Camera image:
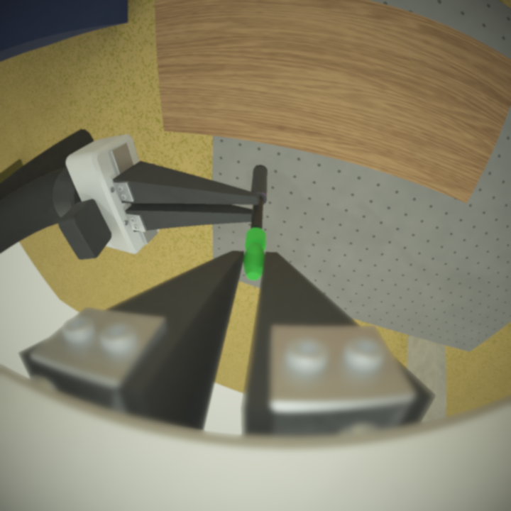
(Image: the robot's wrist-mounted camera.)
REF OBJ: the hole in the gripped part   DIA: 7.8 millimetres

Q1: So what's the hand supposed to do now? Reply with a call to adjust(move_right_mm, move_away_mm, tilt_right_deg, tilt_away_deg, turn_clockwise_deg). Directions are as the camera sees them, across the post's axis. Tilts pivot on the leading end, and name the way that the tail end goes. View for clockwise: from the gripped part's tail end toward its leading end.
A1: adjust(-0.1, 0.0, 0, 0, 0)
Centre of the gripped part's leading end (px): (256, 235)
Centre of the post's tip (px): (256, 230)
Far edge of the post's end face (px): (256, 234)
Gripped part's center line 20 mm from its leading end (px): (254, 260)
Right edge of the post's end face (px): (262, 230)
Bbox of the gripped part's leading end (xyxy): [245, 227, 266, 242]
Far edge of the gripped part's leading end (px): (255, 242)
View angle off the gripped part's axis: 41°
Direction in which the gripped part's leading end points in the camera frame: [0.05, -0.72, 0.70]
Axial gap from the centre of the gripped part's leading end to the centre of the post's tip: 4.6 mm
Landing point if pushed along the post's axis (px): (256, 230)
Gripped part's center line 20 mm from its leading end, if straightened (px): (254, 260)
